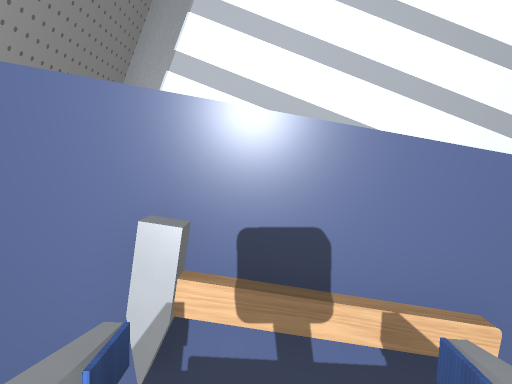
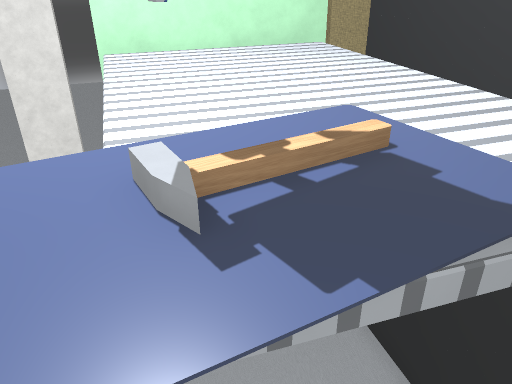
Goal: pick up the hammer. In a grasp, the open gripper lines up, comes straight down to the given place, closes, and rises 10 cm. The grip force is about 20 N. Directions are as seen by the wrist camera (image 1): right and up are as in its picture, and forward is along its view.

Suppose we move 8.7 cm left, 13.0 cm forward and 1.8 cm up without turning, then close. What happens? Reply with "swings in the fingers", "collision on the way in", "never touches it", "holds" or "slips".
holds

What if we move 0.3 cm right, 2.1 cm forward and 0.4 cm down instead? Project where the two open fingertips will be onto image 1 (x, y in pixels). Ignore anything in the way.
[155, 333] and [422, 346]

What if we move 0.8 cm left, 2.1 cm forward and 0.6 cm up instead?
[126, 308] and [392, 321]

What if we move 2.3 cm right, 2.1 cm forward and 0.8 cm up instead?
[204, 302] and [471, 315]
